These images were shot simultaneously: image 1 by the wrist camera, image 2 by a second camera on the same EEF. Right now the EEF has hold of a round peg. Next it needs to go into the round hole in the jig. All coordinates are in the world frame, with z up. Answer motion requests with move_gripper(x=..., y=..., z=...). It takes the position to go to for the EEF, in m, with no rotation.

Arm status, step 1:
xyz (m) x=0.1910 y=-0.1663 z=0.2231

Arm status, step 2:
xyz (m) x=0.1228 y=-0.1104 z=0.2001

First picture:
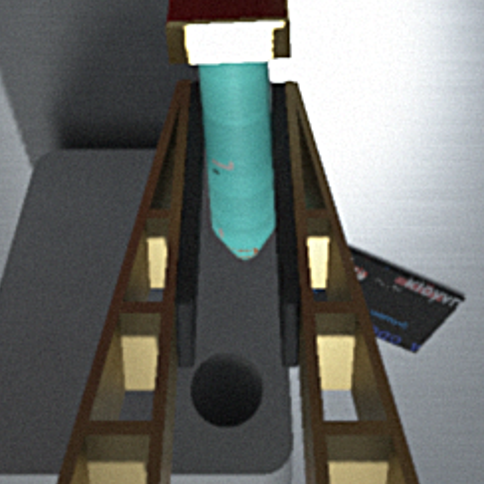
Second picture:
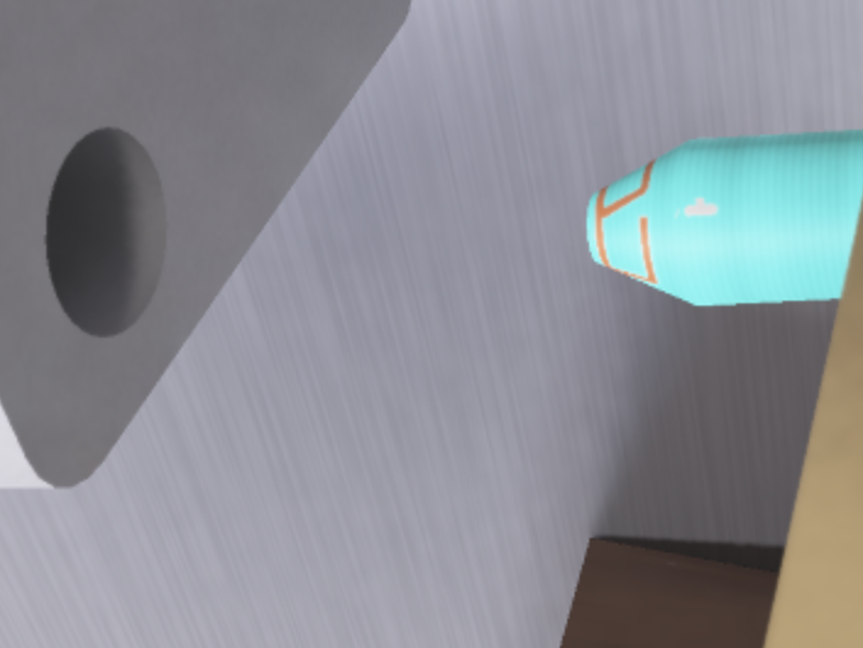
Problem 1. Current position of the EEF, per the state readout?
x=0.1228 y=-0.1104 z=0.2001
